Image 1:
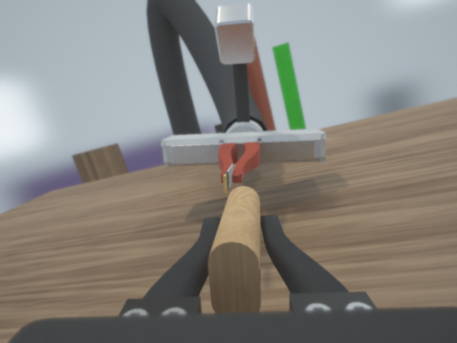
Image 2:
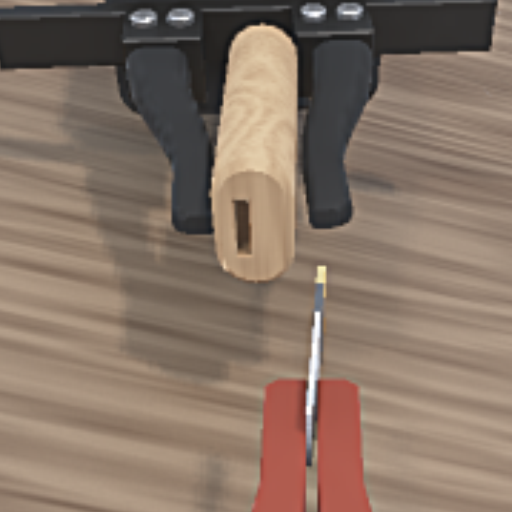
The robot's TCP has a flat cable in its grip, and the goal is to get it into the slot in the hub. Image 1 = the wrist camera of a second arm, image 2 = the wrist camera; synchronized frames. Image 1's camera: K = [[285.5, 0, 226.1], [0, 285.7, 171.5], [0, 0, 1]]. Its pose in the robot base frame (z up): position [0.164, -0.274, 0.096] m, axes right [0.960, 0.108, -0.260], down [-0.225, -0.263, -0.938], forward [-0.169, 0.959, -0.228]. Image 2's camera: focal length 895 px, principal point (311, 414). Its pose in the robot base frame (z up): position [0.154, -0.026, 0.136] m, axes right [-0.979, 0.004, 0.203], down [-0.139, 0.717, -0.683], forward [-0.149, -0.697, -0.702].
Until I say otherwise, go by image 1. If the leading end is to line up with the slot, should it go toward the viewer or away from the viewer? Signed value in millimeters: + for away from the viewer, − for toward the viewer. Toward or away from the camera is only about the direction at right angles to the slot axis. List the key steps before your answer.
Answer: Image 1: leading end at (224, 185), slot at (248, 212)
Image 2: leading end at (321, 293), slot at (242, 228)
Let g be the gap along the axis, d the offset away from image 1's camera, and s the offset to the right in image 1
s ≈ -14.3 mm
In image 1 it looks 12.7 mm out along the axis: 0.38 g - 0.91 d - 0.14 s = 12.7
In image 2 it looks 8.1 mm out along the axis: 0.58 g + 0.75 d + 0.32 s = 8.1
Solving: g = 24.1 mm, d = -1.7 mm
Answer: 1.7
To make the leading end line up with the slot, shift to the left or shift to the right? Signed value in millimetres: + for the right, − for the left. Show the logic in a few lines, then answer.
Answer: Leading end at (224, 185), slot at (248, 212)
Gap along the axis ≈ 24.2 mm
Pushed straight in, it lands at (218, 201)
Its miss has a component of 32.2 px to the left
Scale that way ≈ 2.25 px/mm
Offset = 32.2 / 2.25 = 14.3 mm
Answer: 14.3
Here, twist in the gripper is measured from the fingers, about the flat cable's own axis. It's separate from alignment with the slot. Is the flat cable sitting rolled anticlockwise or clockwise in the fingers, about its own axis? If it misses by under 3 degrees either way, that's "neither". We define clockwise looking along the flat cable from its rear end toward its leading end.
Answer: neither
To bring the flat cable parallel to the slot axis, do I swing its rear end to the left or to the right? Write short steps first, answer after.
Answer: Leading end at (224, 185)
20 mm back along its center line: (230, 175)
If it were straight, that would be at (228, 175)
The difference has a component of 2.0 px to the right
At about 1.68 px/mm, that's 2.0 / 1.68 = 1.2 mm
Its rear end leans asin(1.2 / 20) = 3° that way, so its leading end points to the left
Answer: left
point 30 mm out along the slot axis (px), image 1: (250, 191)
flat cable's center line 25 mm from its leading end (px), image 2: (311, 416)
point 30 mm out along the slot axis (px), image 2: (231, 347)
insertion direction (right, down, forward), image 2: [0.00, -0.73, 0.68]
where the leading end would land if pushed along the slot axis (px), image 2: (320, 200)
